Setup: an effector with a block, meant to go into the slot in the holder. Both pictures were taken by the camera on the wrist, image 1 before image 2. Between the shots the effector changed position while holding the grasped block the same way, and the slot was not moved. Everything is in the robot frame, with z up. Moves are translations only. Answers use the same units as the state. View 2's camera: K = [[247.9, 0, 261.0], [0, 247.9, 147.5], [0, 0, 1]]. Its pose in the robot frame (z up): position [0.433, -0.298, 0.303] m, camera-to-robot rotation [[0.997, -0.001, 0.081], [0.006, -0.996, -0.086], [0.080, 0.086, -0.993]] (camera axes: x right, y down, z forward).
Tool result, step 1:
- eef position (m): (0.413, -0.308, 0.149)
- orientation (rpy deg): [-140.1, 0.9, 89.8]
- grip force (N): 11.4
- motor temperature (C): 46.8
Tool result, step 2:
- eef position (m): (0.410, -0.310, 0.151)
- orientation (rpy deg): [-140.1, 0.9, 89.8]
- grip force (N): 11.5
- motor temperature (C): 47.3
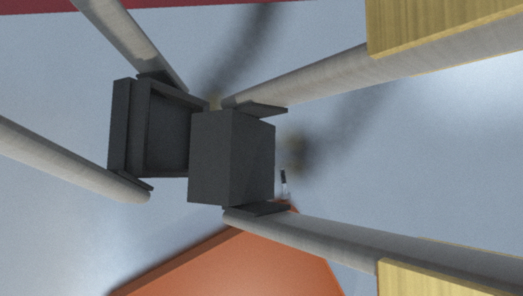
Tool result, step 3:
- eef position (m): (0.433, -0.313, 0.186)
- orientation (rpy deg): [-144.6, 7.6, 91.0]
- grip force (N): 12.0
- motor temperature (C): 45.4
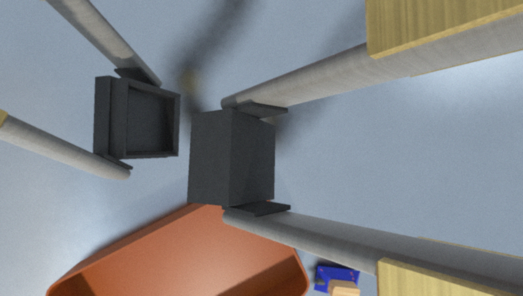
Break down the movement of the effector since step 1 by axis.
(0.020, -0.005, 0.037)

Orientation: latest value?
[-144.6, 7.6, 91.0]
